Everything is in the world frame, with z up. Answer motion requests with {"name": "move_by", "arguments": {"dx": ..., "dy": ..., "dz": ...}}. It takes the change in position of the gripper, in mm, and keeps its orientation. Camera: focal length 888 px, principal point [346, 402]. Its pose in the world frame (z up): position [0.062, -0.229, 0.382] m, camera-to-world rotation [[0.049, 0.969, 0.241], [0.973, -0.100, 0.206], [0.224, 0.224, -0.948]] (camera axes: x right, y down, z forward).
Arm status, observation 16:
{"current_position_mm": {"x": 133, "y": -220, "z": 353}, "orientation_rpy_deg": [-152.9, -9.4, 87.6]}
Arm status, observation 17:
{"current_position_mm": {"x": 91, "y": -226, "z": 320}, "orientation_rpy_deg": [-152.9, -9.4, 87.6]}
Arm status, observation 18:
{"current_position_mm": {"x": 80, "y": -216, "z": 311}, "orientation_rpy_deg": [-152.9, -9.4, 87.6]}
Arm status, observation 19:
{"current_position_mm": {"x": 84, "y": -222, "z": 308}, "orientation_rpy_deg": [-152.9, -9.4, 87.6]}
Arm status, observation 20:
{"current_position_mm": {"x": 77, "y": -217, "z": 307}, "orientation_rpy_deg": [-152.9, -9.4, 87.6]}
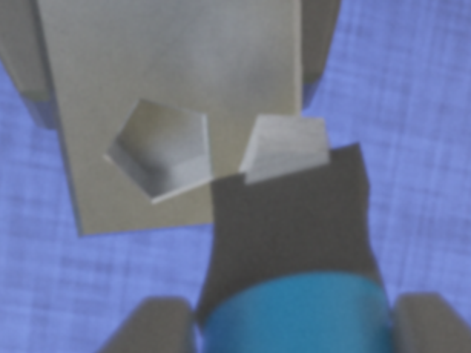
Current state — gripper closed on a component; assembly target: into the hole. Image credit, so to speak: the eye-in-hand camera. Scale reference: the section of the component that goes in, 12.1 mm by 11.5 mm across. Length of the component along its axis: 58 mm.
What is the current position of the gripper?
{"x": 77, "y": -217, "z": 307}
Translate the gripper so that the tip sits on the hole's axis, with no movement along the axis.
{"name": "move_by", "arguments": {"dx": 4, "dy": -14, "dz": -2}}
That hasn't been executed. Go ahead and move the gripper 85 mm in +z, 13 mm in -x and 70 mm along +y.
{"name": "move_by", "arguments": {"dx": -13, "dy": 70, "dz": 85}}
